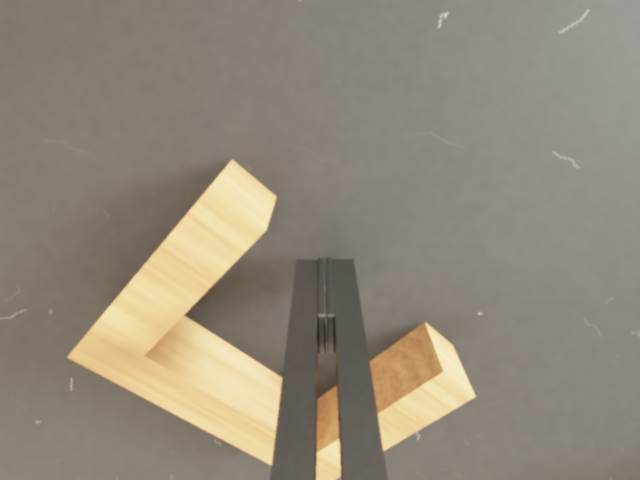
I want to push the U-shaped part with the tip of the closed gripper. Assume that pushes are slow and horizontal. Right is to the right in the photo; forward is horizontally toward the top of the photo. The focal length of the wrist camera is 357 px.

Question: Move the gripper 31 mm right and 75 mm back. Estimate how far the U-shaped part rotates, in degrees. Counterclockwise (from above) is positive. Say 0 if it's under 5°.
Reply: -23

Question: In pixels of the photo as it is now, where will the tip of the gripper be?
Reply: [396, 421]

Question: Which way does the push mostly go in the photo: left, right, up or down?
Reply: down

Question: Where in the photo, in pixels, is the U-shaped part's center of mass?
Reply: [264, 364]
